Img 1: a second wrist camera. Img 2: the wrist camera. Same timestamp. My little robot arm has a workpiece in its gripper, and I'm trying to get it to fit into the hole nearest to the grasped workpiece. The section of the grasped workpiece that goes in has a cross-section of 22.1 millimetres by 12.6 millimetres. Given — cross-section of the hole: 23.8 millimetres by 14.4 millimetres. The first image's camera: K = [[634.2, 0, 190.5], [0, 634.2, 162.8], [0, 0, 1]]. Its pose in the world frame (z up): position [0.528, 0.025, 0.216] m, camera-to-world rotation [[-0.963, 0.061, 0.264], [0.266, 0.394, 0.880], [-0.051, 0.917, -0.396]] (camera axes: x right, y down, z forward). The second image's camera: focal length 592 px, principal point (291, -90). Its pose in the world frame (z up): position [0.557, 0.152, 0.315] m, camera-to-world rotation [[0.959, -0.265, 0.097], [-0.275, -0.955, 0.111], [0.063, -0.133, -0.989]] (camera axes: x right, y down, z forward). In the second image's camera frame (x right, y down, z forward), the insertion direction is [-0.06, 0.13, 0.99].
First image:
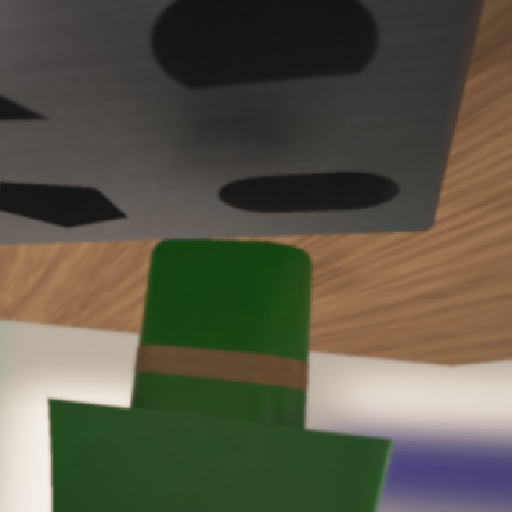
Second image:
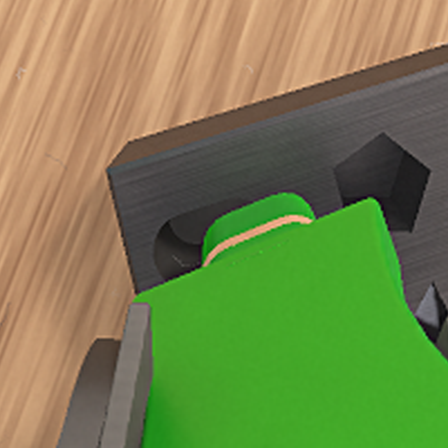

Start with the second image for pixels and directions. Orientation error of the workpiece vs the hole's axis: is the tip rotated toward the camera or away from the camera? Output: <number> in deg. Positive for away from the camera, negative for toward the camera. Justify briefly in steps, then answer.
Tip at (259, 235)
50 mm back along its center line: (293, 408)
If it were straight, that would be at (264, 423)
The difference has a component of 15.1 px toward the camera
At about 10.12 px/mm, that's 15.1 / 10.12 = 1.5 mm
Its back end leans asin(1.5 / 50) = 2° that way, so its tip points away from the camera
So: 2
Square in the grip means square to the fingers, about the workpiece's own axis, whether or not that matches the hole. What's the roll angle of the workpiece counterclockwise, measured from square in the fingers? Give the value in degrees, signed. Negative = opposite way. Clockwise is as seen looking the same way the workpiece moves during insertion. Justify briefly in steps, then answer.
Across its tip, its midline runs from (208, 256) to (309, 214)
Square in the fingers, that would run from (205, 234) to (312, 236)
So it's rolled about 23° counterclockwise
So: 23
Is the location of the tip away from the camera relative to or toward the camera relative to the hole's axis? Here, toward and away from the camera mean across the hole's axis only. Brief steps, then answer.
The second image: tip at (259, 235), hole at (211, 242)
The first image: tip at (230, 251), hole at (306, 194)
Let g be the gap along the axis, d the offset away from the second image's camera, and s the offset to the right in the second image
s ≈ 9.3 mm
In the second image it looks -2.3 mm out along the axis: 0.37 g + 0.92 d - 0.08 s = -2.3
In the first image it looks 7.6 mm out along the axis: 0.94 g - 0.34 d - 0.09 s = 7.6
Solving: g = 7.3 mm, d = -4.6 mm
So: Toward
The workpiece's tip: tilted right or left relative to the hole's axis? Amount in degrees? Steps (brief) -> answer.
Tip at (259, 235)
50 mm back along its center line: (293, 408)
If it were straight, that would be at (264, 423)
The difference has a component of 28.1 px right
At about 9.12 px/mm, that's 28.1 / 9.12 = 3.1 mm
Its back end leans asin(3.1 / 50) = 4° that way, so its tip points left
So: 4° left
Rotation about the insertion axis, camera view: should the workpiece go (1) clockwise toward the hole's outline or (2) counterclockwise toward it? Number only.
1
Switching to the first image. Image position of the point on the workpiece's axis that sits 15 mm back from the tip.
(220, 367)
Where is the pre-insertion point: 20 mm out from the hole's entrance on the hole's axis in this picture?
(309, 349)
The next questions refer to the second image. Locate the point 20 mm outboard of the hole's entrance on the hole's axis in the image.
(203, 292)
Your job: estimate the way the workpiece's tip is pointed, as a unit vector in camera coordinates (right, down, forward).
[-0.13, 0.16, 0.98]
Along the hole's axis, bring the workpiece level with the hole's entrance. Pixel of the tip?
(259, 220)
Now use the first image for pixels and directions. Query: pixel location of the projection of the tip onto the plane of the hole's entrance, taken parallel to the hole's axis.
(232, 200)
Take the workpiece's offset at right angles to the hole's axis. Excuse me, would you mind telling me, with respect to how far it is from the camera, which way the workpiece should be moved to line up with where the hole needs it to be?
Nearer the camera
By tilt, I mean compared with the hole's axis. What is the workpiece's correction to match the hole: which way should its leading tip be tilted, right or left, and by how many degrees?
Left, 4 degrees
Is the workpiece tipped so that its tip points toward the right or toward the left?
Its tip points toward the right.
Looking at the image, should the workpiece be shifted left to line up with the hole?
No
